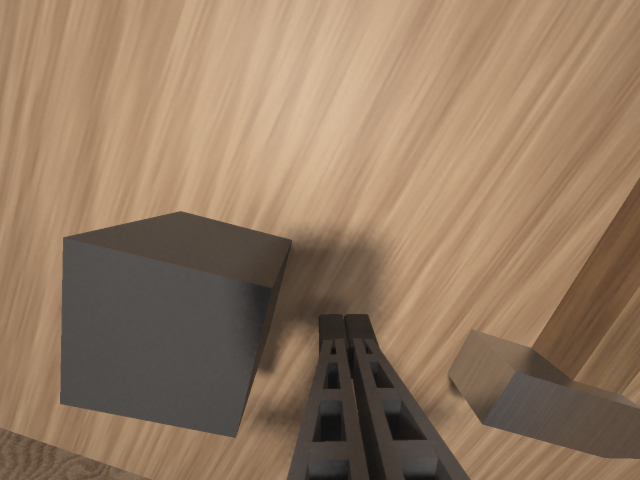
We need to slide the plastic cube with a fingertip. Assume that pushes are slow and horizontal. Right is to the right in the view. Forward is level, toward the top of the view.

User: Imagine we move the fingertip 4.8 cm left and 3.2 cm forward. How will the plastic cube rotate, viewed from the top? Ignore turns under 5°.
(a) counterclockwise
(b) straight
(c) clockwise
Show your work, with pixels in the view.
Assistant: The push goes from (343, 328) to (216, 253).
In the view, it goes mostly left.
The center of mass is at (203, 302). Projected to the push's height, it's at (200, 305).
The push's line passes above the center of mass.
Pushing left, above the center of mass, turns it counterclockwise.
Answer: a

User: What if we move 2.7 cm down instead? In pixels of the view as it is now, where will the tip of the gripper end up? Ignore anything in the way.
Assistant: (337, 297)

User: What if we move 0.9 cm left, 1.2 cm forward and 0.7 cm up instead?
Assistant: (320, 309)

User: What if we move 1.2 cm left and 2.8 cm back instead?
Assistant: (314, 384)

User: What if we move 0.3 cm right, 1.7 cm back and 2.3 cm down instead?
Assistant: (342, 330)

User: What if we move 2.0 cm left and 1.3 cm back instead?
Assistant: (294, 356)

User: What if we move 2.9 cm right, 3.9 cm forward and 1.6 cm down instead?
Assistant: (409, 227)

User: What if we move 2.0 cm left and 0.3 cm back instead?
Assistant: (294, 335)
